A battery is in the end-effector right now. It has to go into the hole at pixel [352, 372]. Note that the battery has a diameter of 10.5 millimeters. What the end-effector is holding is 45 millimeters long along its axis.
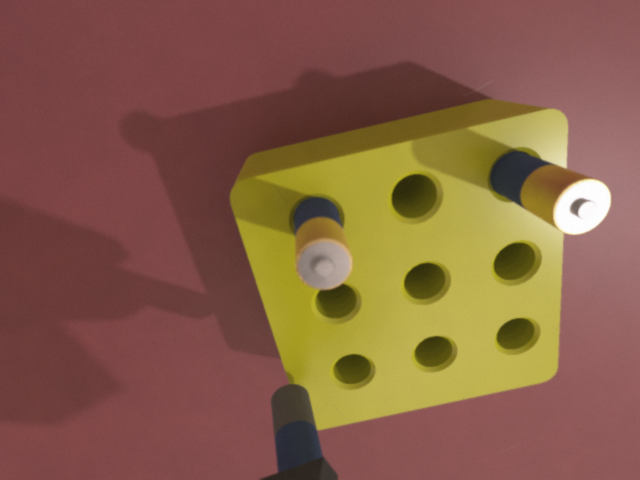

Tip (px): (290, 398)
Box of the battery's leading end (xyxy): [271, 383, 308, 413]
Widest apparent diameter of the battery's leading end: 37 px
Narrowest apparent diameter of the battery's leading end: 29 px
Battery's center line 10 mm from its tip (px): (294, 427)
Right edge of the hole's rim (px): (371, 370)
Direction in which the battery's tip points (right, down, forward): [-0.19, -0.35, 0.92]
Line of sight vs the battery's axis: 43°
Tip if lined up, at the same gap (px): (355, 384)
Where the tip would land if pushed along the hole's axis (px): (290, 385)
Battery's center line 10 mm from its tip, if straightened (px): (289, 429)
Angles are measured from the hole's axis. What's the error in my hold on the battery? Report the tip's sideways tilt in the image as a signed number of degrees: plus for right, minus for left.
-7°
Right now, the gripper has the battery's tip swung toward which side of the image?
Left
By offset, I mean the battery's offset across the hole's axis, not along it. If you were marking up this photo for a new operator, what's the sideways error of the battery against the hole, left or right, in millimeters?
Left, 18 mm
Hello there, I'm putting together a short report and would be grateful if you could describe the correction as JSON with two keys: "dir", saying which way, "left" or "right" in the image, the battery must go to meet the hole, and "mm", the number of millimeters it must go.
{"dir": "right", "mm": 18}
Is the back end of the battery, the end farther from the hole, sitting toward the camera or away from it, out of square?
Toward the camera
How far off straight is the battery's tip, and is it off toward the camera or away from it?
2°, away from the camera
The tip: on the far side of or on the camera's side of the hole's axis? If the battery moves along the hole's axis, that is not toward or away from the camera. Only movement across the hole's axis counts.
Far side
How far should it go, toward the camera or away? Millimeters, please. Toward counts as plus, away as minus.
+3 mm
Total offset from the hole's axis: 18 mm
